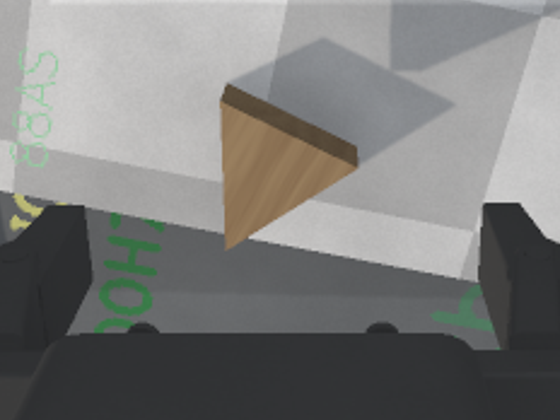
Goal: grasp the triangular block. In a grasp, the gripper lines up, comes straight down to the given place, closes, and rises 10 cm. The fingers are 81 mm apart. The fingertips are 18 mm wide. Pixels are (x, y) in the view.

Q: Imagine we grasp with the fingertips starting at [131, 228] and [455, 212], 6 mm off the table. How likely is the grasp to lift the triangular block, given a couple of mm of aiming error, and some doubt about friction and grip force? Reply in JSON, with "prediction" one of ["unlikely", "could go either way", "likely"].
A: {"prediction": "could go either way"}
